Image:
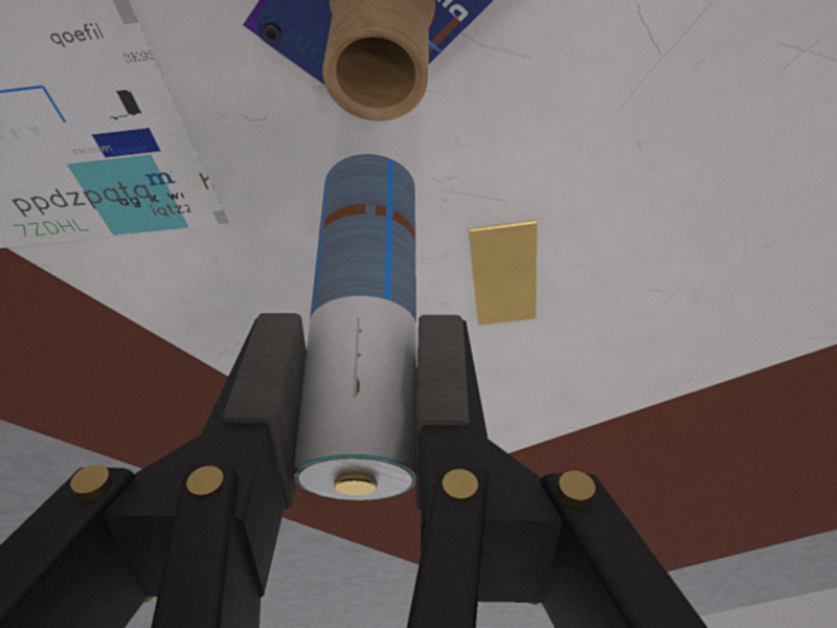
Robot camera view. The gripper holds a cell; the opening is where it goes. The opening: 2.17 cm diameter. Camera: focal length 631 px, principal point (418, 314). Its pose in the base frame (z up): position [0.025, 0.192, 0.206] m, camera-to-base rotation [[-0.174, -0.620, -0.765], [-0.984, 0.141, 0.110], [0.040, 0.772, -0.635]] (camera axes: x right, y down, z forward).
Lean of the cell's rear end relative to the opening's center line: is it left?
no

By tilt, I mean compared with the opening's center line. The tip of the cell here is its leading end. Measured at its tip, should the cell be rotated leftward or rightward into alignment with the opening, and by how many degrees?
Rightward, 1.5°

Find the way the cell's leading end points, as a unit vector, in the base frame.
[0.07, -0.04, -1.00]

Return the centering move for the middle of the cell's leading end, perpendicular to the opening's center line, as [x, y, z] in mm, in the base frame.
[1.0, 0.8, 0.0]

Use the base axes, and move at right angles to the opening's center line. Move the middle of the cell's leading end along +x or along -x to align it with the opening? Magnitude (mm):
1 mm +x

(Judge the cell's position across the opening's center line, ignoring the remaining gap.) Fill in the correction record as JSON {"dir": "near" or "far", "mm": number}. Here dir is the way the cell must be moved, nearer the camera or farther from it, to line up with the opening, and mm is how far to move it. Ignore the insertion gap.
{"dir": "near", "mm": 1}

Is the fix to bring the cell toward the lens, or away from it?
Toward the lens, 1 mm.

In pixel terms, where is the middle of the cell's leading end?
(370, 188)

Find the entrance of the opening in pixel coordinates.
(375, 78)

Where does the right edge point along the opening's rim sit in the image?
(415, 83)

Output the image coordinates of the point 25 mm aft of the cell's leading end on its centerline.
(365, 272)

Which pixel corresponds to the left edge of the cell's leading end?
(324, 184)

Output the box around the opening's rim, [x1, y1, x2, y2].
[335, 40, 415, 112]

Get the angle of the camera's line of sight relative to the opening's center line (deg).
34.0

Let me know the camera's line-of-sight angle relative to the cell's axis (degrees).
43.7

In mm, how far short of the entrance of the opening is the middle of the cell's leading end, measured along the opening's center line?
42 mm

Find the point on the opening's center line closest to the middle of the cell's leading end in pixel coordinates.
(365, 185)

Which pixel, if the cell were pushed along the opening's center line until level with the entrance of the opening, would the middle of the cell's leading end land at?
(379, 81)

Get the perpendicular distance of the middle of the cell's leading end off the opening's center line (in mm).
1
